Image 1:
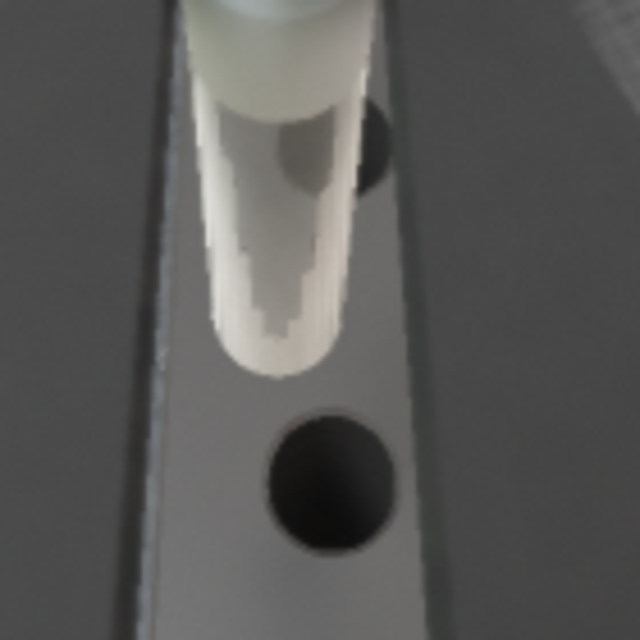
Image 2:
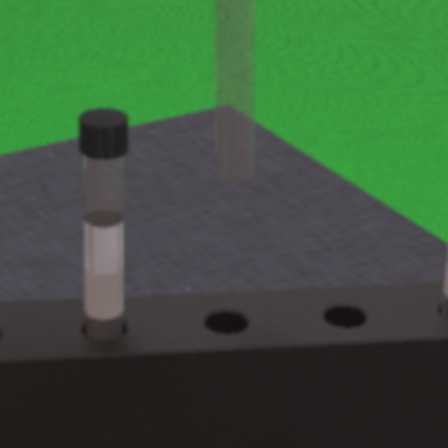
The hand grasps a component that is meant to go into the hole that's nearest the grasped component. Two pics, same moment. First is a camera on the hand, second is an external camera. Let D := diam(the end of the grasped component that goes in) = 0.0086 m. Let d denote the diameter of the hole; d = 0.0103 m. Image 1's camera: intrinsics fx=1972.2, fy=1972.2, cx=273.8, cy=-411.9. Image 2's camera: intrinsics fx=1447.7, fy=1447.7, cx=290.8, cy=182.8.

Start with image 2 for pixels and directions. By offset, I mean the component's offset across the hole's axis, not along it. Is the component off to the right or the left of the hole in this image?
The right
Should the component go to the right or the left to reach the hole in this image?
The left
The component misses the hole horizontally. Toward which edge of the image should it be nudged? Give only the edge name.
left
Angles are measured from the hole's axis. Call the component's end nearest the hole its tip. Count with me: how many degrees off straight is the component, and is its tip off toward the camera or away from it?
2 degrees, away from the camera.
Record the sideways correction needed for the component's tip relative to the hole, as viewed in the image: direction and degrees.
Left, 3°
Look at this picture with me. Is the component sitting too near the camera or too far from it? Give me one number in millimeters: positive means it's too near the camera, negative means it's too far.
-3.6 mm
